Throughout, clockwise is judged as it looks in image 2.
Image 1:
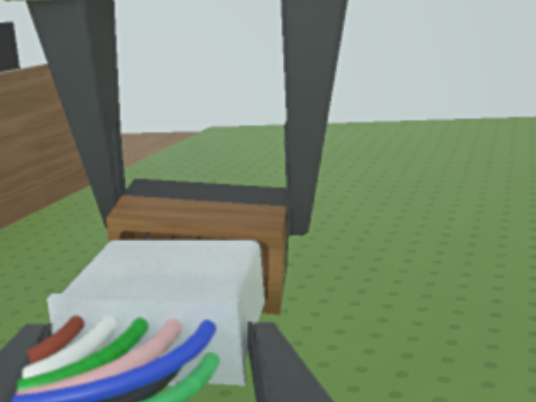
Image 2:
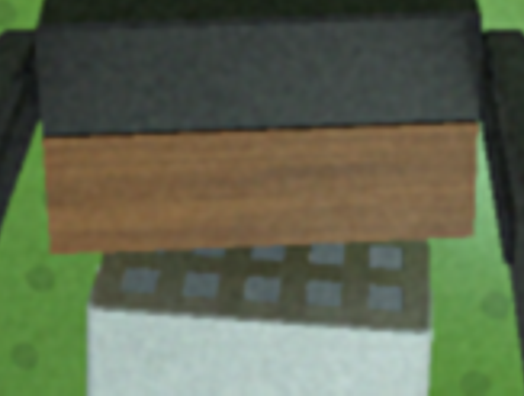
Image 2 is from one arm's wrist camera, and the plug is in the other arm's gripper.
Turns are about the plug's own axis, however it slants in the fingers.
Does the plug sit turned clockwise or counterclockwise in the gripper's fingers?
clockwise
